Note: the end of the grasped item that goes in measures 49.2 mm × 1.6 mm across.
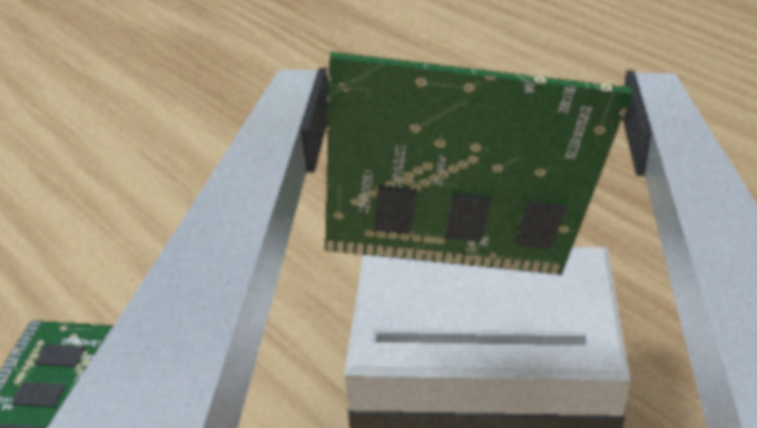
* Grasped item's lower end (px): (444, 261)
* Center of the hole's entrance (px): (481, 337)
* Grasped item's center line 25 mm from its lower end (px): (460, 183)
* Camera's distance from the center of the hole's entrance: 20.5 cm
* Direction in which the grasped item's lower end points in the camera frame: [-0.13, 0.70, 0.71]
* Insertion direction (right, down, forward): [0.00, 0.80, 0.60]
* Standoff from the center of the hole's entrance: 35 mm
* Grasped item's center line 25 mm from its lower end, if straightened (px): (442, 168)
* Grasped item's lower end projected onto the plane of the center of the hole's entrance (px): (446, 366)
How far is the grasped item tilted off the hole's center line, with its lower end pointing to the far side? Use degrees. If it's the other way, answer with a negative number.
9
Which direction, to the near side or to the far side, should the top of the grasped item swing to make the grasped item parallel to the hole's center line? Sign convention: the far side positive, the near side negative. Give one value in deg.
9
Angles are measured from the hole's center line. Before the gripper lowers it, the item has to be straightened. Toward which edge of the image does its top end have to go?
Left
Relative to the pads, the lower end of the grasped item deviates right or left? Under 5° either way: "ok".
Left
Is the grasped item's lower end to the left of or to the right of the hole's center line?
Left
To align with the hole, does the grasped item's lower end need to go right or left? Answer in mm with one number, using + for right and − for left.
8
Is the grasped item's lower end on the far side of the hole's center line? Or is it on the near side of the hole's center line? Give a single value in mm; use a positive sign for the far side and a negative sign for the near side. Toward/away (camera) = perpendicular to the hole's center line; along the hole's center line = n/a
-8
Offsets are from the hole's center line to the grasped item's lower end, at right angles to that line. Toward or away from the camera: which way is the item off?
Toward the camera
